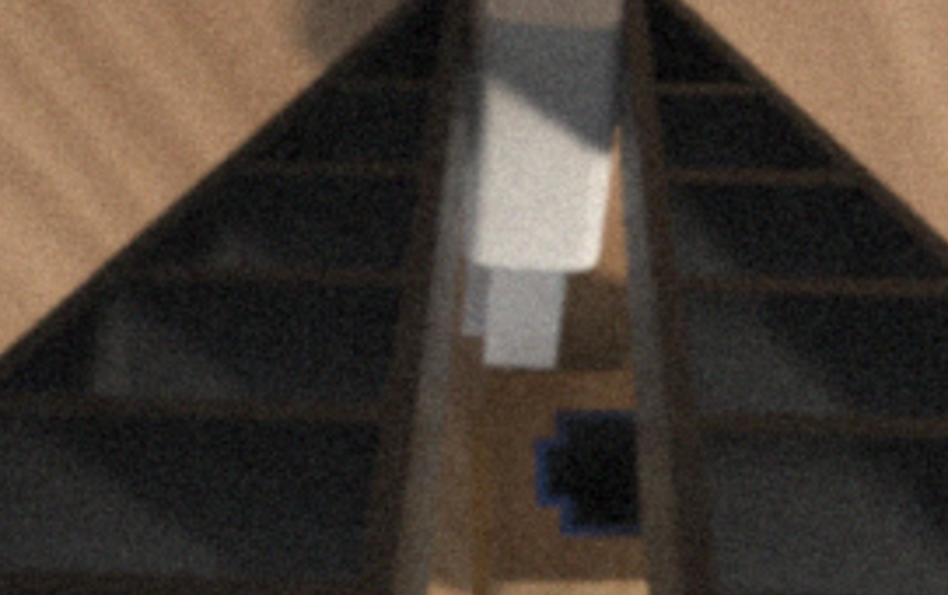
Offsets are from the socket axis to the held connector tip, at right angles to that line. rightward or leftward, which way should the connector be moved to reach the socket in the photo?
rightward
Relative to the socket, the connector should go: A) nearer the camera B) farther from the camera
A
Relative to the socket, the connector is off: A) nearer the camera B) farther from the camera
B
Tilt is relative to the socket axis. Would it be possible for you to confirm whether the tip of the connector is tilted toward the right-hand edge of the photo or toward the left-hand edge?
It is tilted toward the left-hand edge.
